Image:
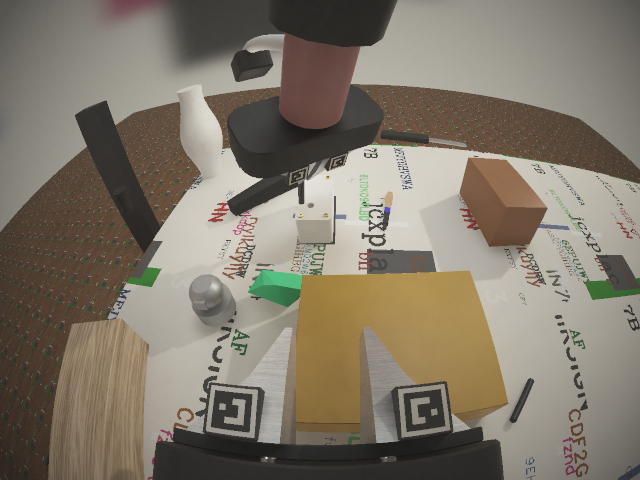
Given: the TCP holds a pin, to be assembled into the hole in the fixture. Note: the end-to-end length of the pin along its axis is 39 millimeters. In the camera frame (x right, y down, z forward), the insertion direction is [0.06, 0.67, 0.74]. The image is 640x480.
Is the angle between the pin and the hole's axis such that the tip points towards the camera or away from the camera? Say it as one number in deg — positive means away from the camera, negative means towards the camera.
-2
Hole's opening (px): [310, 205]
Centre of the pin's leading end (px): [301, 203]
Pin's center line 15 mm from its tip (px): [301, 190]
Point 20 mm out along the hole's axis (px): [308, 189]
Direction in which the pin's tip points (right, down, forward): [-0.05, 0.70, 0.71]
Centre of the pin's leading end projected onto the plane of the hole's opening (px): [301, 205]
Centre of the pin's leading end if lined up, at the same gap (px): [310, 202]
